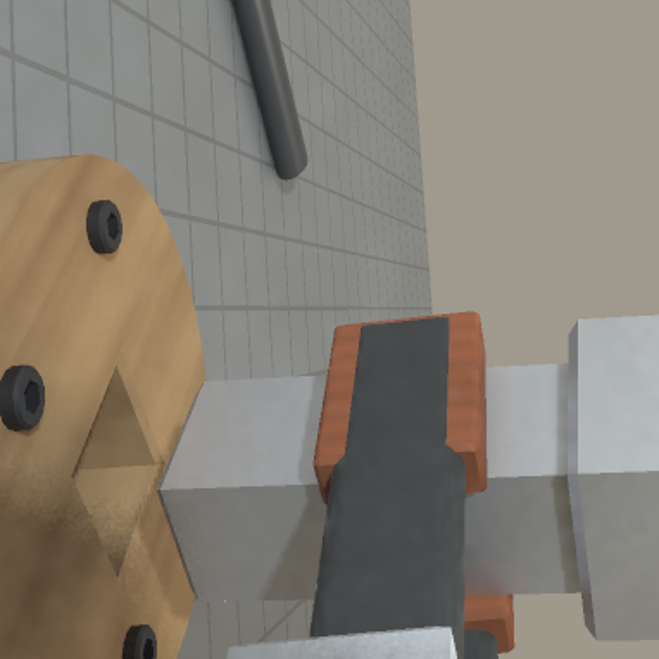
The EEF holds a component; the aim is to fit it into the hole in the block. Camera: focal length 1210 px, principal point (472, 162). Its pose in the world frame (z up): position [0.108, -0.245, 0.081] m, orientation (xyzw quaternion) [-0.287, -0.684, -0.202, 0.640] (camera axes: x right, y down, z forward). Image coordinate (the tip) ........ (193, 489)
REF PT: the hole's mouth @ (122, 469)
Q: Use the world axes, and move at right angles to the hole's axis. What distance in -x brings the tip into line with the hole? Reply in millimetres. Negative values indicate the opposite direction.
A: +4.8
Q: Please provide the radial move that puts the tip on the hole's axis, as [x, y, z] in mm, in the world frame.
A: [-4.8, 2.4, 0.0]
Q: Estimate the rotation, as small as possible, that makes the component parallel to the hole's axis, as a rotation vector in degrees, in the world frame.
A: [0, -2, 0]
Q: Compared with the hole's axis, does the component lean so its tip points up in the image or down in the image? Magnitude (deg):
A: 2° up
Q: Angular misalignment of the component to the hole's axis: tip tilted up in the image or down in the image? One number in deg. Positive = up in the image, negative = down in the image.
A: +2
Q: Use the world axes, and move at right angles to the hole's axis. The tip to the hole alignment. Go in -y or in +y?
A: +y
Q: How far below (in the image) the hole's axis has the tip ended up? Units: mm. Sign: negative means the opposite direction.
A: +2.5
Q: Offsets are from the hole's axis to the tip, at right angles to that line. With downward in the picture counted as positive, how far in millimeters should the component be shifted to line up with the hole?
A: -2.5 mm
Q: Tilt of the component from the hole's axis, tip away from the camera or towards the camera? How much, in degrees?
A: 1° away
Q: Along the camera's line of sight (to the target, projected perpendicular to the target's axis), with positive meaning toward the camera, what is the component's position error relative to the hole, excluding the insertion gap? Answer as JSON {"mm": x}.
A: {"mm": 4.7}
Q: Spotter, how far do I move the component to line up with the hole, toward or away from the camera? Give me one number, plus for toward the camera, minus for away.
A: -4.7 mm
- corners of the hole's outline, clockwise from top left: (121, 361), (161, 464), (123, 580), (76, 475)
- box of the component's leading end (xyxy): [156, 393, 225, 589]
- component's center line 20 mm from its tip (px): (390, 482)
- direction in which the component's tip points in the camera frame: [-0.99, 0.07, 0.13]
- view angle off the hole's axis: 68°
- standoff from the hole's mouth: 9.3 mm
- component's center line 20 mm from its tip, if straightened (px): (391, 476)
